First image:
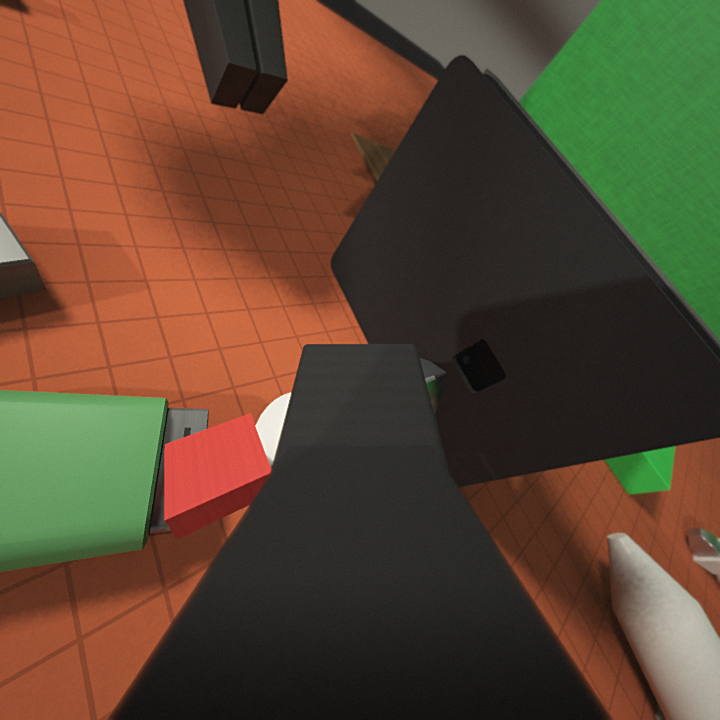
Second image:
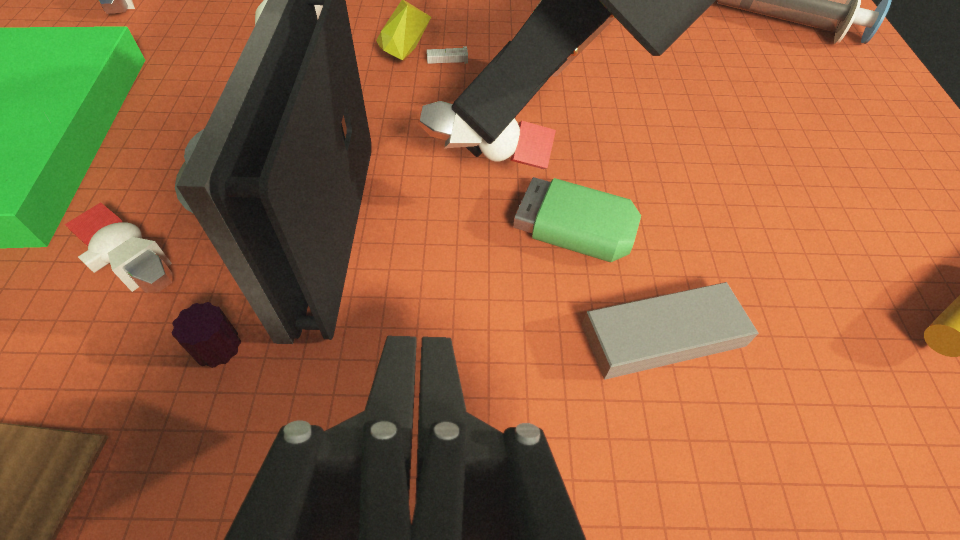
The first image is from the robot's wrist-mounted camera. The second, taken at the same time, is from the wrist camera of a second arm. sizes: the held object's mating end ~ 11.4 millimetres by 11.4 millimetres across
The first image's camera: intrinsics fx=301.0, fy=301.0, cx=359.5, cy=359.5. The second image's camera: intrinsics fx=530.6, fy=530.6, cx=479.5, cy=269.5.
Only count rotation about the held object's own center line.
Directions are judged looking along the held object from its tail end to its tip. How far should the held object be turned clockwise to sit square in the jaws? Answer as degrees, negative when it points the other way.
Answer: 6
